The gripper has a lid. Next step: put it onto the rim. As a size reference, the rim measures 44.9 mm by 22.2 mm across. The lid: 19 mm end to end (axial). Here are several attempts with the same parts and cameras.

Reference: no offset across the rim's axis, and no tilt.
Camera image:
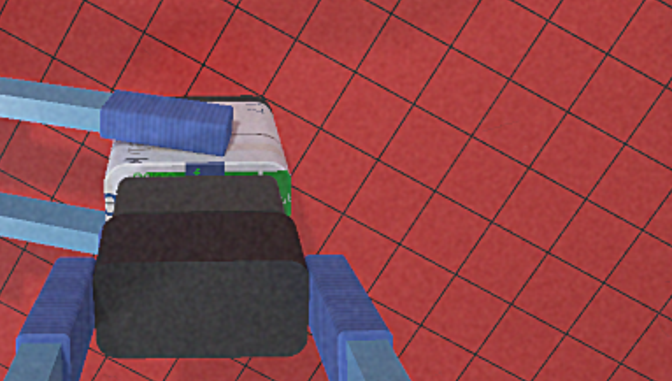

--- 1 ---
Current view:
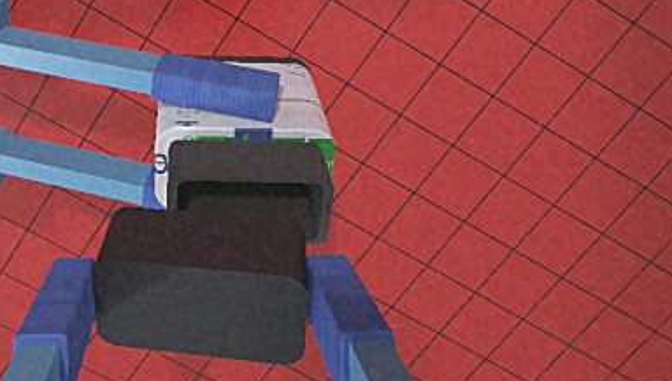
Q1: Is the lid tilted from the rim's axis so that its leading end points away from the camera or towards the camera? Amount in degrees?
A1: 2 deg away
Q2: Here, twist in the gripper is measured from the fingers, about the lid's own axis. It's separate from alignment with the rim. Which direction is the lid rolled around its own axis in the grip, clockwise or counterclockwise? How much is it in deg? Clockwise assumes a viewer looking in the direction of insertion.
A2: 0 deg
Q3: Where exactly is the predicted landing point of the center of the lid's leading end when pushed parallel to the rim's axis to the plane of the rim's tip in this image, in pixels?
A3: (205, 213)
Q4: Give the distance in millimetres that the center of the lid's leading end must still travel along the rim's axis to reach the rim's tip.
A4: 15 mm

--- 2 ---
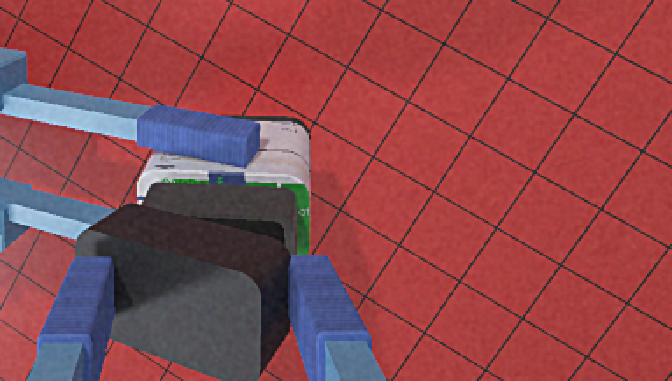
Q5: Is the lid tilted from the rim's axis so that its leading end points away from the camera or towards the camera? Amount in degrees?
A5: 2 deg away
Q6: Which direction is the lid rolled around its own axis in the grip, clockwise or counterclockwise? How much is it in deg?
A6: 2 deg clockwise
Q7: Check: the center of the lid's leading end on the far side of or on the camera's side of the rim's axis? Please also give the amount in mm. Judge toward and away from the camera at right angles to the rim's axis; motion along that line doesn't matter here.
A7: 6 mm to the camera's side
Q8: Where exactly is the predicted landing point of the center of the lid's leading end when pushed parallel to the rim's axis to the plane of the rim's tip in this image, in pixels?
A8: (209, 228)
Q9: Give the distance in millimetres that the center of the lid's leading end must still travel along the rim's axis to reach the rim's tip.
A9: 19 mm

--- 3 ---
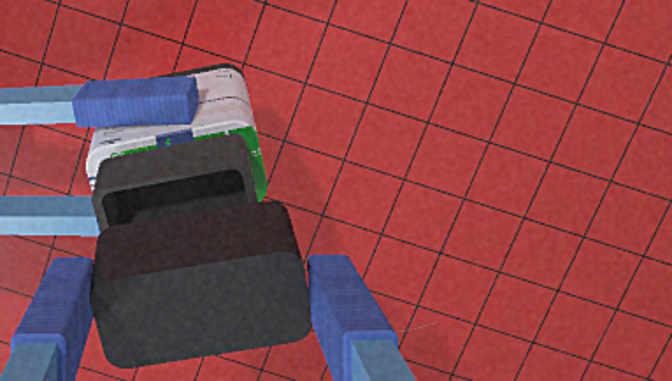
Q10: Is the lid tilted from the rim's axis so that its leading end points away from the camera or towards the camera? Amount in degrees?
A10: 3 deg towards
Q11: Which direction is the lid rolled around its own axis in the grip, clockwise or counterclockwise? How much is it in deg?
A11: 9 deg counterclockwise
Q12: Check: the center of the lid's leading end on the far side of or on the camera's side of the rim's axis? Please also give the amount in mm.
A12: 1 mm to the far side
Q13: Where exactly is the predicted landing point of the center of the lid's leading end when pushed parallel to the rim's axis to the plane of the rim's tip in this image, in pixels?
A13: (196, 215)
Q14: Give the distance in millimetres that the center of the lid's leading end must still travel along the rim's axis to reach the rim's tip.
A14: 17 mm
